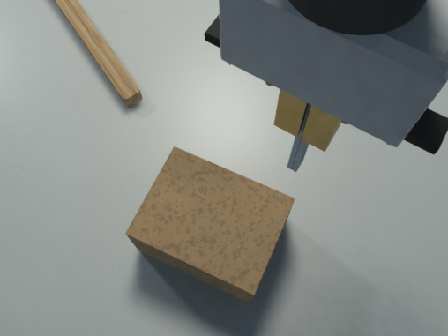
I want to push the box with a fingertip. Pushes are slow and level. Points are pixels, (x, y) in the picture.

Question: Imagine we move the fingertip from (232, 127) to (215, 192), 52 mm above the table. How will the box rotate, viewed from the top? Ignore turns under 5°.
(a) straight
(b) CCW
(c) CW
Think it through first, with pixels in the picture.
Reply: In the picture, it goes mostly down.
The center of mass is at (212, 225). Projected to the push's height, it's at (211, 217).
The push's line passes through the center of mass.
Pushing down, through the center of mass, slides it with almost no turn.
Answer: a
